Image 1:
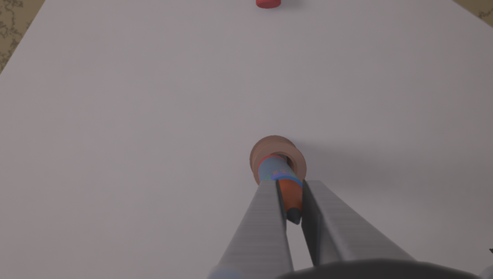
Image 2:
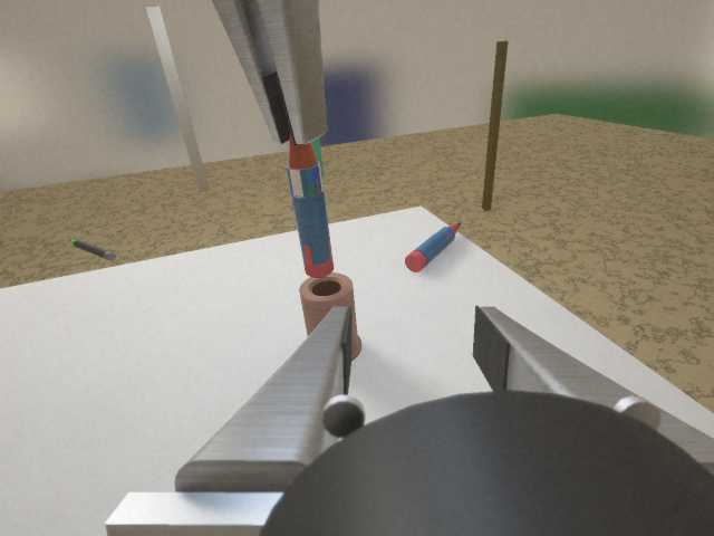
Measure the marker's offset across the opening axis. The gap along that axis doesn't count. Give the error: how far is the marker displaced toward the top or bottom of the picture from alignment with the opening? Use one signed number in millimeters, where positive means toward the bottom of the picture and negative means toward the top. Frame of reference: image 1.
-1.1 mm
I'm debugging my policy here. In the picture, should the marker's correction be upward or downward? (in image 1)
Downward
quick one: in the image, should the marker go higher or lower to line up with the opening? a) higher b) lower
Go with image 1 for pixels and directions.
b
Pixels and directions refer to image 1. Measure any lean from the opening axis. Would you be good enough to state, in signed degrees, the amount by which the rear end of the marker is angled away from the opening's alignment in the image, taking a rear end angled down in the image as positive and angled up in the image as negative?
+1.9°
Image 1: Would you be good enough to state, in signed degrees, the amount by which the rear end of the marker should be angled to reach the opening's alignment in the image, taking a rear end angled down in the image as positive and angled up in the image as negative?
-1.9°
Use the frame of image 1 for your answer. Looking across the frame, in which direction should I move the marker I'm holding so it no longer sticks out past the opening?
To the right.
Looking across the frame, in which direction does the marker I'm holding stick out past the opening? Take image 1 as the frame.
To the left.
